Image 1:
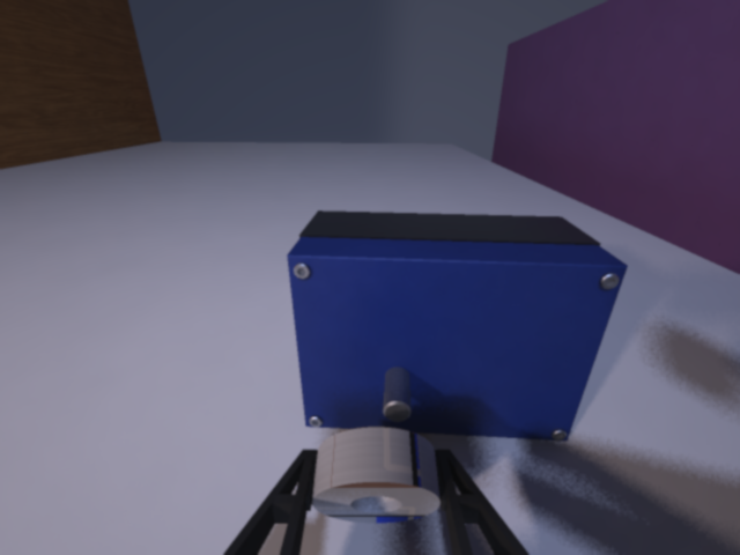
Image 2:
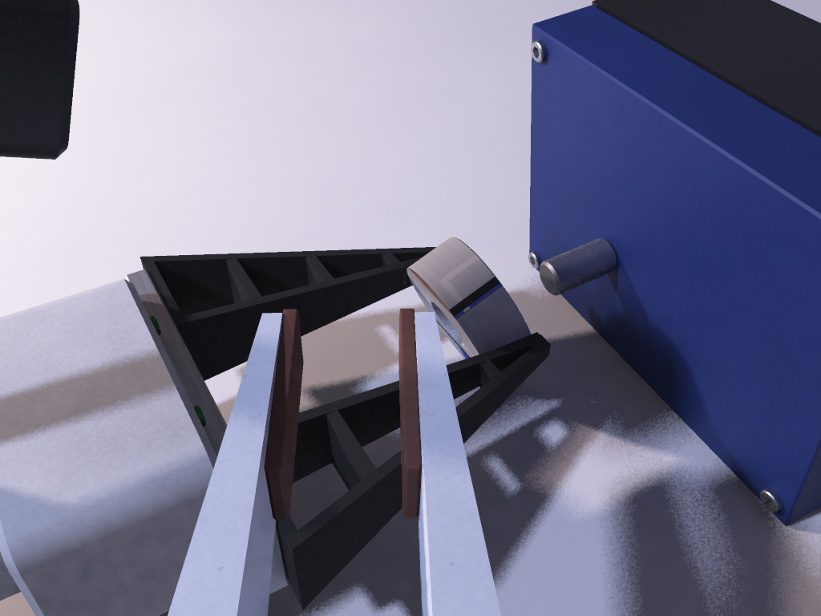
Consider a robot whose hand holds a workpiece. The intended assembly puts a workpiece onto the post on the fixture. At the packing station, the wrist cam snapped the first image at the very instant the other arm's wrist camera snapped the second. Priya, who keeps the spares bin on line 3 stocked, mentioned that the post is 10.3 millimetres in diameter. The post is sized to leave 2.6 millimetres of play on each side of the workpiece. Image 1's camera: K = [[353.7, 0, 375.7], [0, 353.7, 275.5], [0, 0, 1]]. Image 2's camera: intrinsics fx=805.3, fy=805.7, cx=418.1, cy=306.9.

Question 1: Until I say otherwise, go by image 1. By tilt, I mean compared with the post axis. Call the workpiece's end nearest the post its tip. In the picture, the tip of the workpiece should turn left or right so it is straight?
right

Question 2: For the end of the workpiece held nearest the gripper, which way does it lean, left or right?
right

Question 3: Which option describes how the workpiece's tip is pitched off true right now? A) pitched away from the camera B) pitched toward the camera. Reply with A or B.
B

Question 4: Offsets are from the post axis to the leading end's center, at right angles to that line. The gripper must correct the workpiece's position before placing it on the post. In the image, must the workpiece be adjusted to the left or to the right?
To the right

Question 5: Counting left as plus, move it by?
-7 mm

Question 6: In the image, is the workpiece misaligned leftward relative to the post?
Yes

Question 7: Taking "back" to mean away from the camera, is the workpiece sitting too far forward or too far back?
too far back

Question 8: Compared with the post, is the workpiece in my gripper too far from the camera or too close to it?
It's too far from the camera.
